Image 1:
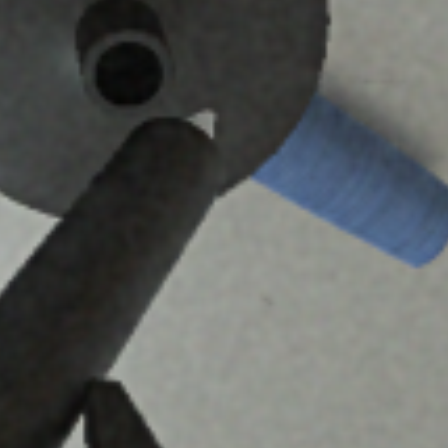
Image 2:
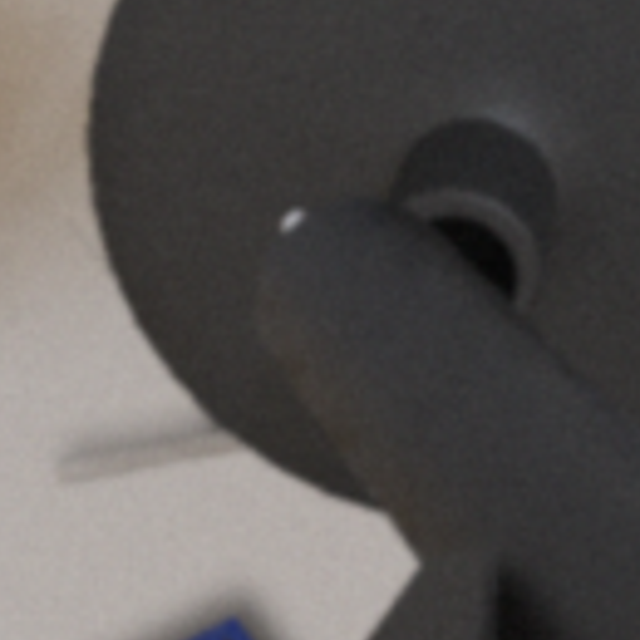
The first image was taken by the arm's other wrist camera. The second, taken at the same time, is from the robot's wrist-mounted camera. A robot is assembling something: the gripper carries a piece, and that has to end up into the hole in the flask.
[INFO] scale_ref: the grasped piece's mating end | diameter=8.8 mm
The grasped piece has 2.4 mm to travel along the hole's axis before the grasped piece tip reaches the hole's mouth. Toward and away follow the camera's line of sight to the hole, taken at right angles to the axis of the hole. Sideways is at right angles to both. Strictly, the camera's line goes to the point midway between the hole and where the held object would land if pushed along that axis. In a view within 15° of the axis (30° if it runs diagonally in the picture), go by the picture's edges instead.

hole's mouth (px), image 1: [128, 74]
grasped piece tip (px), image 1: [208, 116]
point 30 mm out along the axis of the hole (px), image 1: [148, 154]
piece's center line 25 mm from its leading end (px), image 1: [156, 189]
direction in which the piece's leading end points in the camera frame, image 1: [0.37, -0.32, 0.88]
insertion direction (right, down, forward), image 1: [0.01, -0.30, 0.96]
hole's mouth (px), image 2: [454, 275]
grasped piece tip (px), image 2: [296, 225]
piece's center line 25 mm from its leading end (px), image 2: [385, 329]
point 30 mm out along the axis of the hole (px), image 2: [408, 446]
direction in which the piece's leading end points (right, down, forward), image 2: [-0.37, -0.34, 0.87]
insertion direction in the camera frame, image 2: [-0.01, -0.41, 0.91]
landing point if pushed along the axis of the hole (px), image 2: [301, 213]
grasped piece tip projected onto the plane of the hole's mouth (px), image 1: [205, 110]
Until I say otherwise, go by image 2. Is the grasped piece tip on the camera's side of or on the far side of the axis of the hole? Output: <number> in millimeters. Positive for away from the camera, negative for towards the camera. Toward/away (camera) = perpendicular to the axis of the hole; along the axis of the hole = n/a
-0.5
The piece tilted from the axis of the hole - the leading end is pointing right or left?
left
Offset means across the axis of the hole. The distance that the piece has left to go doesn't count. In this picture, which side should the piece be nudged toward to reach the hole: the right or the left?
It should be nudged toward the right.
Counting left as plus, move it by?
-11.6 mm
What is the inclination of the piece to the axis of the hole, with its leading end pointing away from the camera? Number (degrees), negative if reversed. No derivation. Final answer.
11
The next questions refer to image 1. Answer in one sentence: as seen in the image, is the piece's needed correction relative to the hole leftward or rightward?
Its needed correction is leftward.
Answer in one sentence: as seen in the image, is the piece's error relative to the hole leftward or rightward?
Its error is rightward.
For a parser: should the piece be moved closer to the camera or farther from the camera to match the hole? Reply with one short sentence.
It should be moved closer to the camera.
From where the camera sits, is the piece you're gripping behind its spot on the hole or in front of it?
Behind
